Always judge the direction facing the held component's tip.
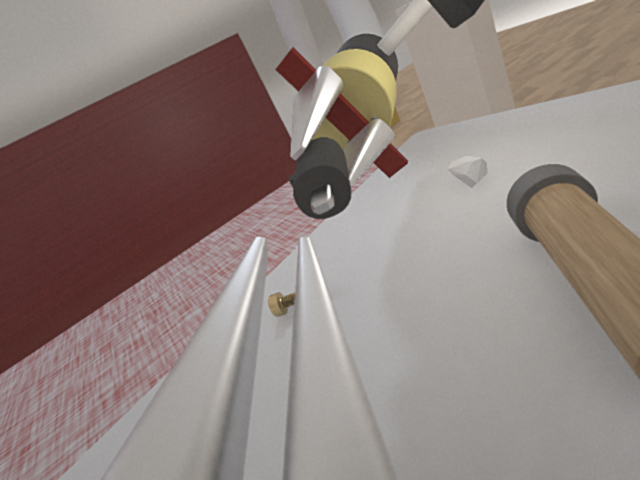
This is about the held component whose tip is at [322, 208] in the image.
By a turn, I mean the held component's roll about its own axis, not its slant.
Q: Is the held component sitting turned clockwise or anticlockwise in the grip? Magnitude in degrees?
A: clockwise, 22°
